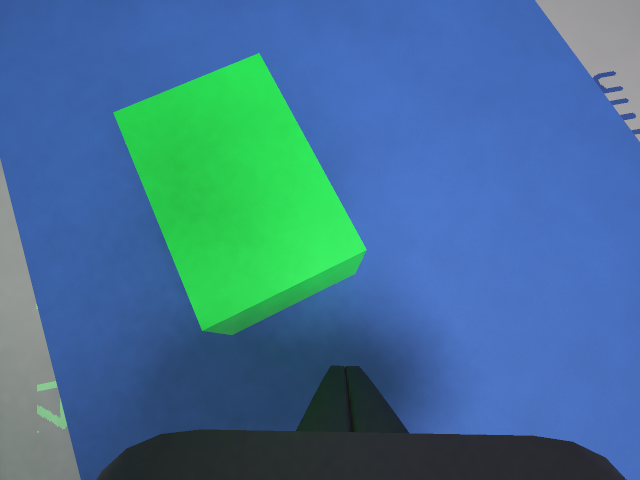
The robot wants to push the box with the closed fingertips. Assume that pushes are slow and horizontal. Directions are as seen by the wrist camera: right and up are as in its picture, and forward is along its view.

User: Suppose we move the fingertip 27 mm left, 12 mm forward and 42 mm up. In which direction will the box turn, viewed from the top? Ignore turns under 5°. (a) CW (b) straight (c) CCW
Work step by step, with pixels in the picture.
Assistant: The push goes from (344, 370) to (265, 240).
In the picture, it goes mostly up.
The center of mass is at (245, 200). Projected to the push's height, it's at (240, 191).
The push's line passes through the center of mass.
Pushing up, through the center of mass, slides it with almost no turn.
Answer: b

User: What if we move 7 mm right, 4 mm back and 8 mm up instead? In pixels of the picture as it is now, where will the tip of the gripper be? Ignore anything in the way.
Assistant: (366, 348)
